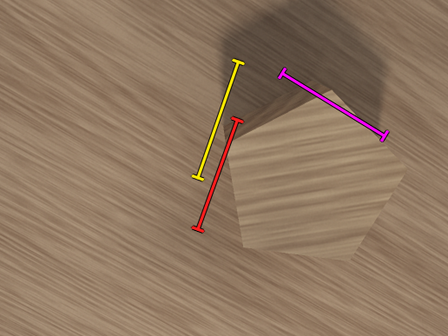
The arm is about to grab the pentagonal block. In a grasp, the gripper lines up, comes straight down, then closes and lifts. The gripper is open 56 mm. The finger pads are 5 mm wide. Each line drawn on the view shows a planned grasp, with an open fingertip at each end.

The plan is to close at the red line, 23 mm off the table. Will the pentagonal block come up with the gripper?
No
